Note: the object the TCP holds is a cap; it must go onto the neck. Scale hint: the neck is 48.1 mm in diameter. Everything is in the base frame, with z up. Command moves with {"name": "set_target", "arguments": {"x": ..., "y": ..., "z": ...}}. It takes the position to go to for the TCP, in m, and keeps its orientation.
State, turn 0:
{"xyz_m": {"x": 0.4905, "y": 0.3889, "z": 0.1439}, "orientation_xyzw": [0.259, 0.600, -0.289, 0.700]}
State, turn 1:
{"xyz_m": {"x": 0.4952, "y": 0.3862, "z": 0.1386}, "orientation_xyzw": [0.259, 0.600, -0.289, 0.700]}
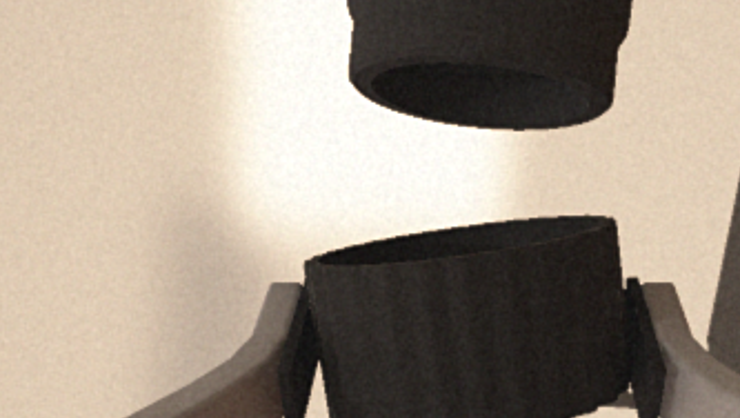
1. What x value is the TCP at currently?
0.4952
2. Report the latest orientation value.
[0.259, 0.600, -0.289, 0.700]
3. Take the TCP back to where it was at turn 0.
{"name": "set_target", "arguments": {"x": 0.4905, "y": 0.3889, "z": 0.1439}}
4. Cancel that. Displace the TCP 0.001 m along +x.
{"name": "set_target", "arguments": {"x": 0.4962, "y": 0.3862, "z": 0.1386}}
